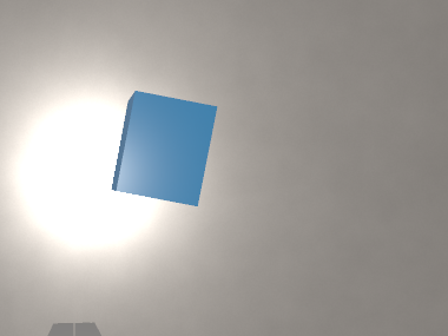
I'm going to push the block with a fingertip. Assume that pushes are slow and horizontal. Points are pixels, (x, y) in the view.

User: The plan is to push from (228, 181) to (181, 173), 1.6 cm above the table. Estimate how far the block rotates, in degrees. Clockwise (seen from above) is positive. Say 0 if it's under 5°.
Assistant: 16

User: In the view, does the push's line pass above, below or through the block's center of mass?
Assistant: Below it

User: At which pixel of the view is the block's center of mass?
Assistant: (160, 150)
